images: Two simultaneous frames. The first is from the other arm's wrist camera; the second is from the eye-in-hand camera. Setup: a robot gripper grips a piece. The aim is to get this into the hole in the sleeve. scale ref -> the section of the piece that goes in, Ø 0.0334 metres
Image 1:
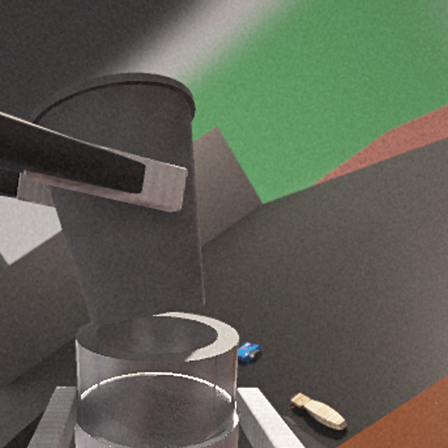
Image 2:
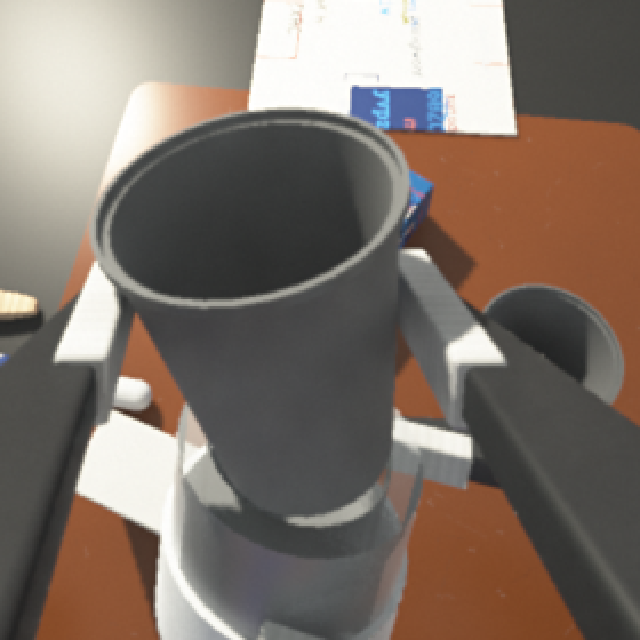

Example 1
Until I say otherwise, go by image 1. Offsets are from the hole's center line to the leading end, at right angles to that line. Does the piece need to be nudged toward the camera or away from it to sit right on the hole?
Away from it
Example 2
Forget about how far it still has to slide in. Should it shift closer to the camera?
No
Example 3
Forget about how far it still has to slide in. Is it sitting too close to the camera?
Yes
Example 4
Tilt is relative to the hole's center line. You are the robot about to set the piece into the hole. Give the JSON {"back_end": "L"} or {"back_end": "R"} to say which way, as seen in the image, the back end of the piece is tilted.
{"back_end": "L"}
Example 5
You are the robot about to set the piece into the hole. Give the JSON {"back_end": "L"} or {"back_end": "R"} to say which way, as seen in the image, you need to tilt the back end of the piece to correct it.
{"back_end": "R"}
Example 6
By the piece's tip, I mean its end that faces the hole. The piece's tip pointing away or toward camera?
toward
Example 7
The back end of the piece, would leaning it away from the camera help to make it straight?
No
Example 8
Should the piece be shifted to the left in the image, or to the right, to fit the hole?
It should be shifted to the right.
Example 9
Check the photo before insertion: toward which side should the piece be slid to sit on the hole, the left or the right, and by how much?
The right, 2 mm
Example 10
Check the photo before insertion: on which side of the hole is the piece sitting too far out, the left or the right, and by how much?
The left, 2 mm
